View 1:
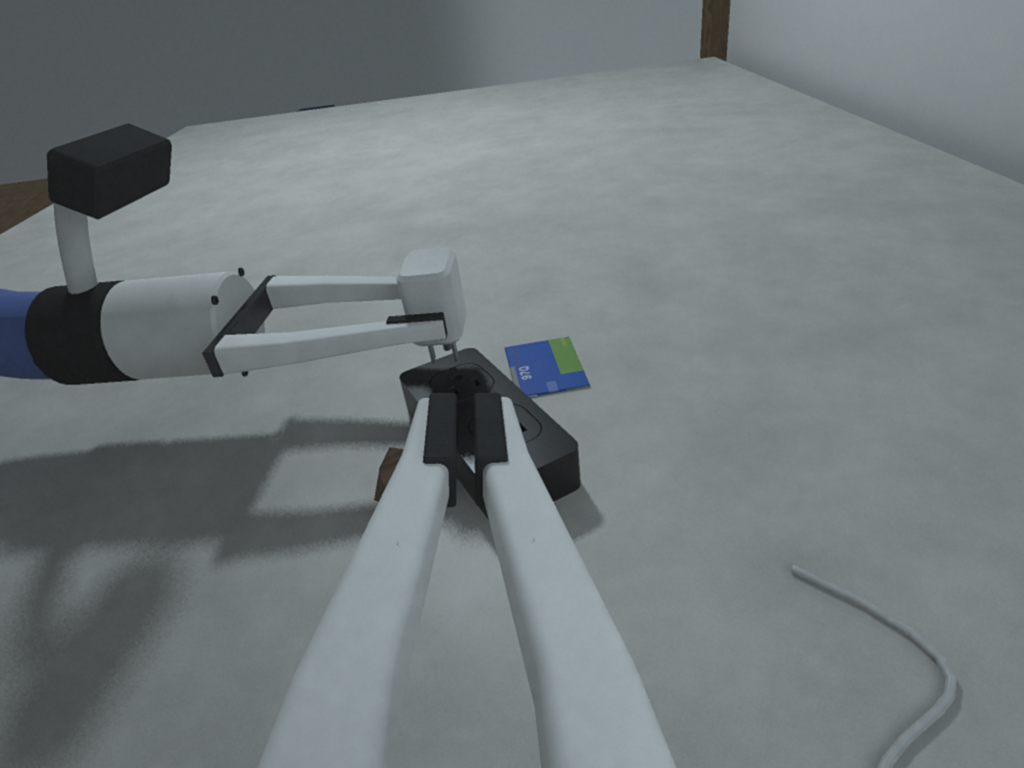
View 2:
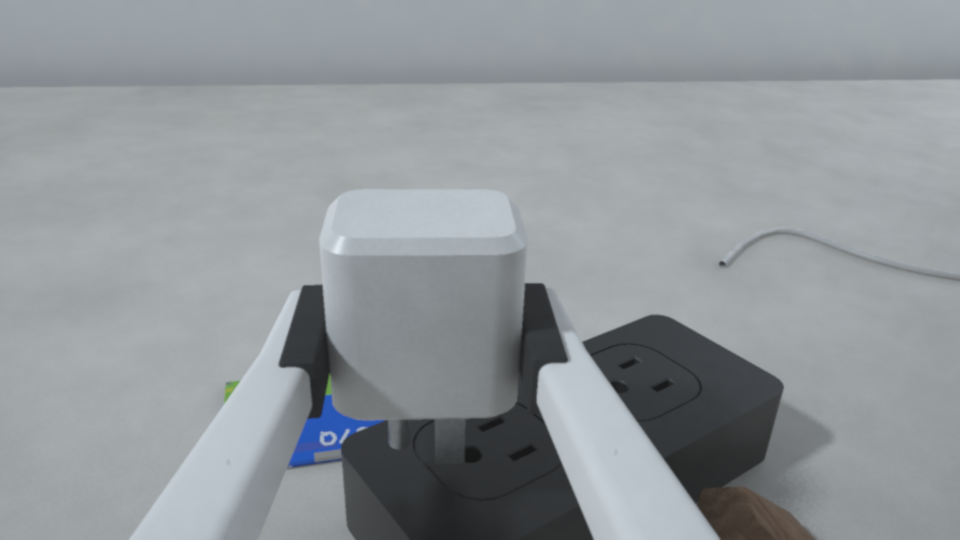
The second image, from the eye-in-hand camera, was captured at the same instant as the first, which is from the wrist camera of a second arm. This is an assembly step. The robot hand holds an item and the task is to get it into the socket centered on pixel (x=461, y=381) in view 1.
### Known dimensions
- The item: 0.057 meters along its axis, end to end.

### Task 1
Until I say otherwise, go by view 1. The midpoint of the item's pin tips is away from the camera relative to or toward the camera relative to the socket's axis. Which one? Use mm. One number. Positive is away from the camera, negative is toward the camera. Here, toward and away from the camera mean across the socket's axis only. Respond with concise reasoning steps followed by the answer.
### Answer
View 1: tip at [446, 354], socket at [461, 381]
View 2: tip at [425, 443], socket at [489, 445]
Let g be the gap along the axis, d the offset away from view 1's camera, and s the offset to the right in view 1
s ≈ -5.4 mm
In view 1 it looks 16.6 mm out along the axis: 0.84 g + 0.55 d + 0.01 s = 16.6
In view 2 it looks -14.4 mm across the axis (right is positive): -0.95 d - 0.33 s = -14.4
Solving: g = 8.7 mm, d = 17.0 mm
Answer: +17.0

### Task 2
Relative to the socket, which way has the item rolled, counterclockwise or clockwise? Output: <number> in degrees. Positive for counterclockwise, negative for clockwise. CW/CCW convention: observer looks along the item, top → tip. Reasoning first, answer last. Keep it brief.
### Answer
Across its tip, its midline runs from [433, 355] to [458, 353]
Matched to the socket, that would run from [434, 359] to [457, 350]
So it's rolled about 32° clockwise
Answer: -32

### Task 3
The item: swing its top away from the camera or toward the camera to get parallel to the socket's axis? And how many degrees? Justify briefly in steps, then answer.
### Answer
Tip at [446, 354]
50 mm back along its center line: [428, 272]
If it were straight, that would be at [429, 272]
The difference has a component of 0.1 px away from the camera
At about 0.77 px/mm, that's 0.1 / 0.77 = 0.1 mm
Its top leans asin(0.1 / 50) = 0° that way
Answer: 0°
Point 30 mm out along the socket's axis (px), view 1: [452, 334]
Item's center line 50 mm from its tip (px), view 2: [424, 242]
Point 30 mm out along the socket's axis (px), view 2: [494, 340]
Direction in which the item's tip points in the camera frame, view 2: [-0.03, 0.88, 0.47]
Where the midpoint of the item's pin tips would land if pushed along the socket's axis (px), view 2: [426, 472]
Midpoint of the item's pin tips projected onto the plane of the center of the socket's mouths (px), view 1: [448, 367]

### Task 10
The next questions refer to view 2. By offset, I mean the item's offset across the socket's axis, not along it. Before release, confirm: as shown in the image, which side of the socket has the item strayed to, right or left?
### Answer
Left

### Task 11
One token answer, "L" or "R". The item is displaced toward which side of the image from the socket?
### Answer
L
